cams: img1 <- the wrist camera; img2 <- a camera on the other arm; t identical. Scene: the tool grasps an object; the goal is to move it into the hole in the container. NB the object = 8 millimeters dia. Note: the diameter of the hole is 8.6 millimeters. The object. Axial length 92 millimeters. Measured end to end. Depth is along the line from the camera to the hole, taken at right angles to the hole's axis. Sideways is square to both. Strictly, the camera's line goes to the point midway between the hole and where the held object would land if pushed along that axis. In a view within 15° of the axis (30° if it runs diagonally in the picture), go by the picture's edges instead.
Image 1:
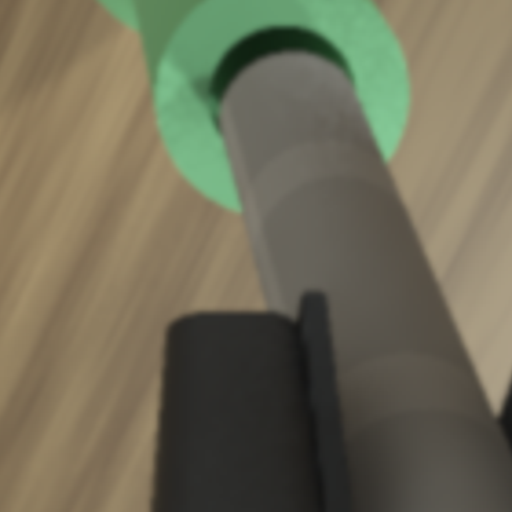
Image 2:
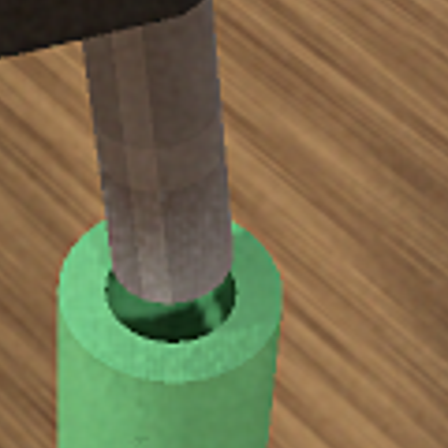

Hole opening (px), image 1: (282, 96)
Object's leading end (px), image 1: (290, 118)
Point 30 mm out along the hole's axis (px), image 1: (385, 351)
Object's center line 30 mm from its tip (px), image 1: (411, 470)
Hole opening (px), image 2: (170, 289)
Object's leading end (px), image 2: (172, 255)
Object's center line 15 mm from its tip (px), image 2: (153, 86)
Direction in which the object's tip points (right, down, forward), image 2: [0.08, 0.81, 0.58]
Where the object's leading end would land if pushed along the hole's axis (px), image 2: (170, 289)
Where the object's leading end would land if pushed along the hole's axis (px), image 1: (281, 97)

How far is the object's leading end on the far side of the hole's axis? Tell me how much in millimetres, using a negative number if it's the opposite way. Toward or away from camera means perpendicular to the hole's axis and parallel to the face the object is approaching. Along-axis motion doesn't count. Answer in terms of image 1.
0

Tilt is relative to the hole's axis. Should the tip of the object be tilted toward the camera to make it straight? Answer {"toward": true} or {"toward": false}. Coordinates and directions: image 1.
{"toward": false}

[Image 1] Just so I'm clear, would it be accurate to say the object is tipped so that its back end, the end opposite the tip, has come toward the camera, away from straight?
No

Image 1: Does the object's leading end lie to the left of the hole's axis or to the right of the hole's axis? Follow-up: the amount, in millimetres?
0 mm
